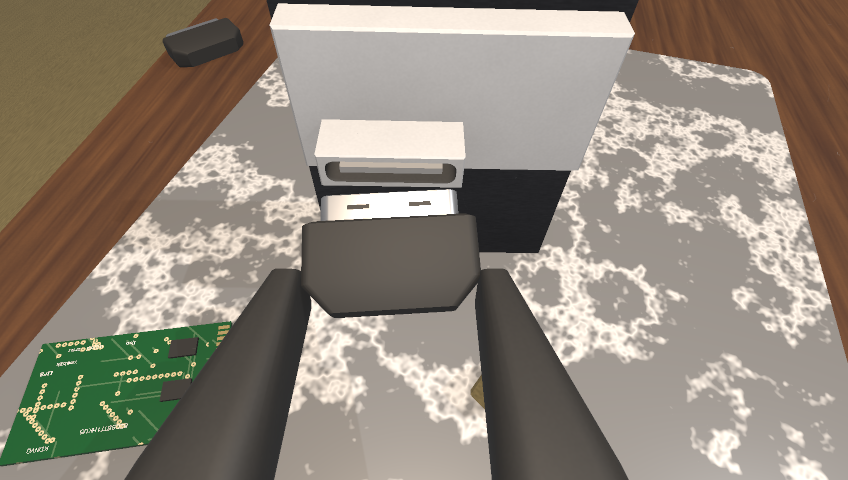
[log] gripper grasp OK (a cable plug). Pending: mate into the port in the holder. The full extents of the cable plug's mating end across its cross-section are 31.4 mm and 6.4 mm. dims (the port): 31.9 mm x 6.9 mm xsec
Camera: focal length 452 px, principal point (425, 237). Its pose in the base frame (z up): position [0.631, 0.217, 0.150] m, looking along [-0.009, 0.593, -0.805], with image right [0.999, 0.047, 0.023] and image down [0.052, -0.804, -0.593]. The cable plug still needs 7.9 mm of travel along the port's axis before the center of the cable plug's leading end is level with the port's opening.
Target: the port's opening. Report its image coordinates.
(390, 172)
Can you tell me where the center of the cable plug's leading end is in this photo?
(389, 197)
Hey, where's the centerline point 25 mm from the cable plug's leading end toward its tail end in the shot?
(393, 303)
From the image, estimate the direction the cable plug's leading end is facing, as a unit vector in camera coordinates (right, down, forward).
[-0.06, -0.95, 0.30]
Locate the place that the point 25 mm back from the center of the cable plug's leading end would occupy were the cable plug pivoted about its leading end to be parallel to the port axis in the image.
(383, 290)
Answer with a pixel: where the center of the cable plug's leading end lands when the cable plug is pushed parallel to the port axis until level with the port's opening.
(390, 172)
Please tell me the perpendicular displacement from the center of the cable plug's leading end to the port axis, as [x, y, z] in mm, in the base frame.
[0.0, 0.0, 0.0]
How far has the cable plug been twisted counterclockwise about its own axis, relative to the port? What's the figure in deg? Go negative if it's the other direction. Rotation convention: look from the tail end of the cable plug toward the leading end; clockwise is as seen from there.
1
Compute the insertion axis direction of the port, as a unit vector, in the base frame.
[-0.05, 1.00, 0.00]
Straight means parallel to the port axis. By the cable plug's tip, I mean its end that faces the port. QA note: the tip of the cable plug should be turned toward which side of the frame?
Right
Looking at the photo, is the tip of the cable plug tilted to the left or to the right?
To the left.
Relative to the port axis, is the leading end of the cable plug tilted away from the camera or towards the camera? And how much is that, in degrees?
Towards, 19°
